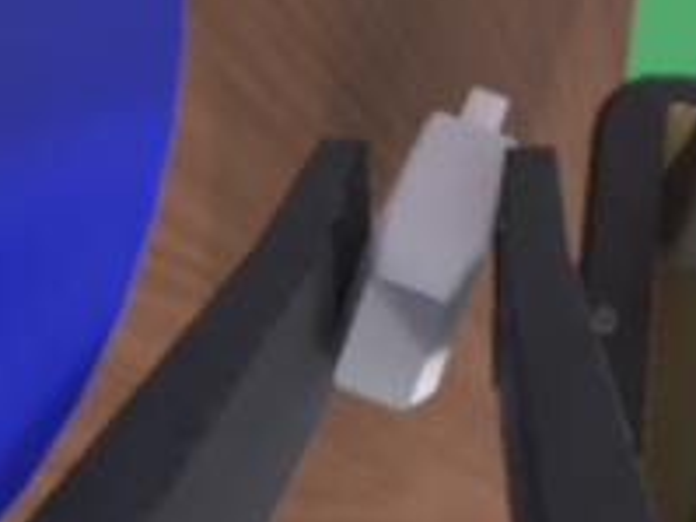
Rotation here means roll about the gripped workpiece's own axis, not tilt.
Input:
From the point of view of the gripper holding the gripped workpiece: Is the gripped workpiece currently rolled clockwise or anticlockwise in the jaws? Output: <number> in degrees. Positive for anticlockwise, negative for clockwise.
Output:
-17.7

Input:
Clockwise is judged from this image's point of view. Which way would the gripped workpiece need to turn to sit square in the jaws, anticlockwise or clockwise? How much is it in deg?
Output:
anticlockwise, 17.7°

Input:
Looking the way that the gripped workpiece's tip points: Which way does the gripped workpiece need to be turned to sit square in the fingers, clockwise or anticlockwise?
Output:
anticlockwise

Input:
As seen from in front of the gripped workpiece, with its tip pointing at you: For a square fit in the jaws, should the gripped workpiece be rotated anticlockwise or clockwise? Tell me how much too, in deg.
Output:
clockwise, 17.7°
